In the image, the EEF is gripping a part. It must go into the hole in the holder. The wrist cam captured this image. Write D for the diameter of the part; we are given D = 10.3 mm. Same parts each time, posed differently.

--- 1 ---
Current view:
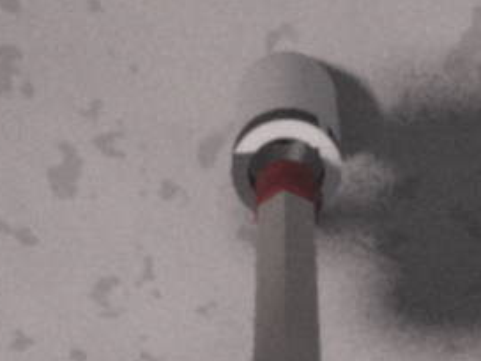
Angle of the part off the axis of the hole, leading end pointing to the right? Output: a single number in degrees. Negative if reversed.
0
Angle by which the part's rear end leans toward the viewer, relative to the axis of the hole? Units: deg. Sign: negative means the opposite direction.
0
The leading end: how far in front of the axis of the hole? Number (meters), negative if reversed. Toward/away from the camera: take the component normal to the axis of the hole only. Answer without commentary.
0.0000
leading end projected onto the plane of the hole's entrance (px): (286, 173)

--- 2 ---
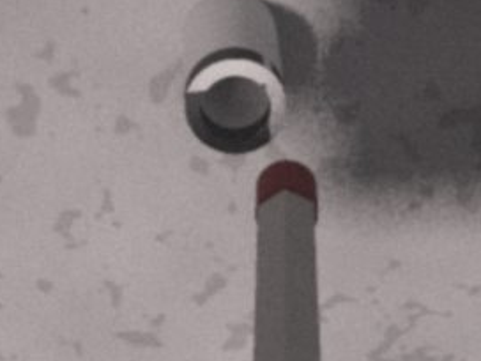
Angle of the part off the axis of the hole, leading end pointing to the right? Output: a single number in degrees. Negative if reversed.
4
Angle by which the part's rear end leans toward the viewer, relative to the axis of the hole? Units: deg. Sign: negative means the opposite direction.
5
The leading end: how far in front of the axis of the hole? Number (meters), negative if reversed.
0.0007
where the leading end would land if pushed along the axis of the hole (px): (275, 101)

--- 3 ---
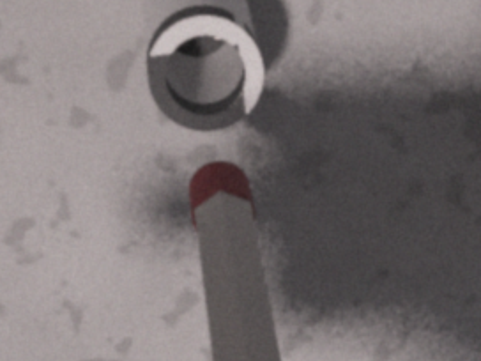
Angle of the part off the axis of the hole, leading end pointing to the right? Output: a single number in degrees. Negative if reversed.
0
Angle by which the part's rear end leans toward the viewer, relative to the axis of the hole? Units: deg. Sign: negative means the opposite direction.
0
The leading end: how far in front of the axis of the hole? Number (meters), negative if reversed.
-0.0140
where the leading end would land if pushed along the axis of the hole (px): (214, 156)

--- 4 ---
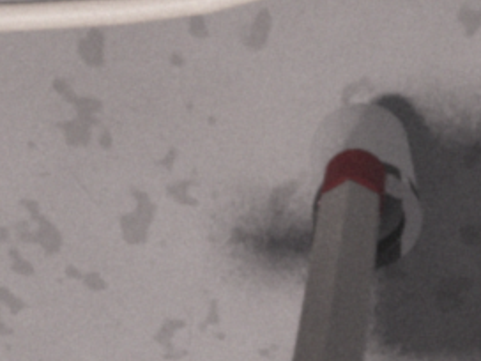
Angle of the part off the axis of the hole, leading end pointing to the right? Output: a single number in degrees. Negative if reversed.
8
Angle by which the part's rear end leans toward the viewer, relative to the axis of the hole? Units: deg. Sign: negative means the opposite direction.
-2
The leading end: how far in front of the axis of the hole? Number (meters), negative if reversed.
0.0099
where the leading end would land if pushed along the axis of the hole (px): (355, 171)

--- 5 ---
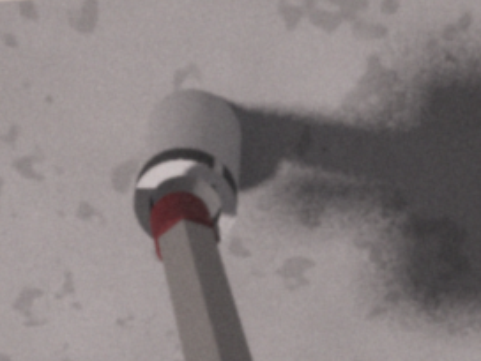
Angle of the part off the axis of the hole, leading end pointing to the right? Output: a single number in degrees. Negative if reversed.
-11
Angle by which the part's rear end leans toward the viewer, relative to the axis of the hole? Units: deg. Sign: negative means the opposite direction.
6
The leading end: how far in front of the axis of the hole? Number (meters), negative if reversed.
0.0056
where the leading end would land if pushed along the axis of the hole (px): (184, 179)

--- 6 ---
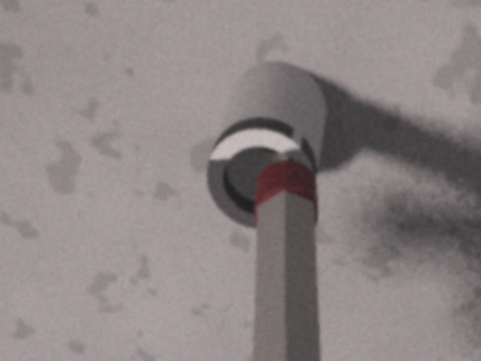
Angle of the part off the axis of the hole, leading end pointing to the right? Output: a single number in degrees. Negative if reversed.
-6
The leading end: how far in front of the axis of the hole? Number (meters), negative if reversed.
0.0030
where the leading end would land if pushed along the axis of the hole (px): (288, 172)

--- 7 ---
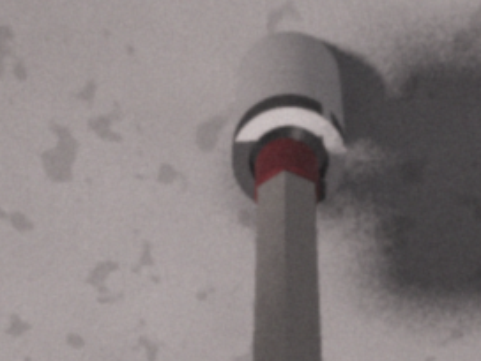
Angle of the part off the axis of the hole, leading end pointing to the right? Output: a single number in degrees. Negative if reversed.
0
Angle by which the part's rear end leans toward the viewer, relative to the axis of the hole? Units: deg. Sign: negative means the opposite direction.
0
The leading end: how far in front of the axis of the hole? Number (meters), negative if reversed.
-0.0001
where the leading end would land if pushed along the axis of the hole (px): (286, 163)

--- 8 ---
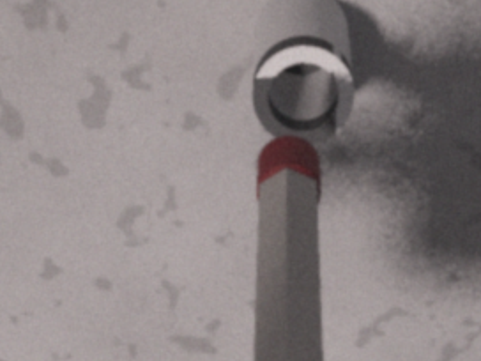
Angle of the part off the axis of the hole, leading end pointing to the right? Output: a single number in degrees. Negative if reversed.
0
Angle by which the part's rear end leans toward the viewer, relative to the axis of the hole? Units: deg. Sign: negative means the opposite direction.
-2
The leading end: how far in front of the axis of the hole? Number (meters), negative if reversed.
0.0028
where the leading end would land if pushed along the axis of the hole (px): (288, 83)
